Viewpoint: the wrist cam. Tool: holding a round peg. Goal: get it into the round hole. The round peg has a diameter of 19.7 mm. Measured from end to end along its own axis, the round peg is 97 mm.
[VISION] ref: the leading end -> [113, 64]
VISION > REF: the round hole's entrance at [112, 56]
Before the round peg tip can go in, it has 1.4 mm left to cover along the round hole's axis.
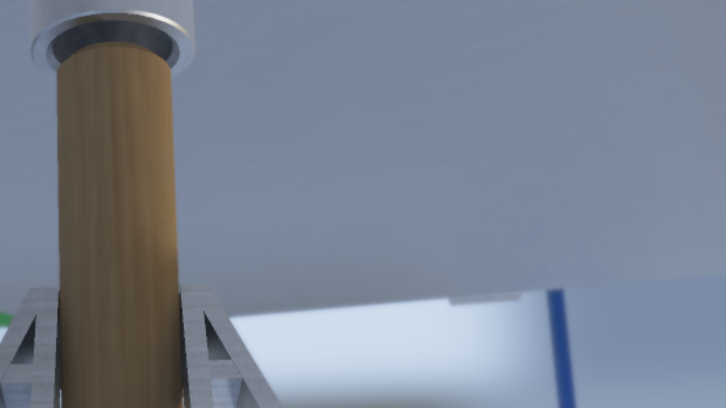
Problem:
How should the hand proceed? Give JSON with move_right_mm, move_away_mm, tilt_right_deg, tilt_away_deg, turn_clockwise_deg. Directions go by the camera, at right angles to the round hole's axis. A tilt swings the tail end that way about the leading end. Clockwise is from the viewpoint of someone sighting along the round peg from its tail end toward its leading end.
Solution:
{"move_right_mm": -0.1, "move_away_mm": -0.3, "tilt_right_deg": 0, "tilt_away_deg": 0, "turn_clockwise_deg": 0}
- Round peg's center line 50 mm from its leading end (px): [120, 352]
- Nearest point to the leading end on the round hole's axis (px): [113, 63]
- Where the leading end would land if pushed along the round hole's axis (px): [113, 57]
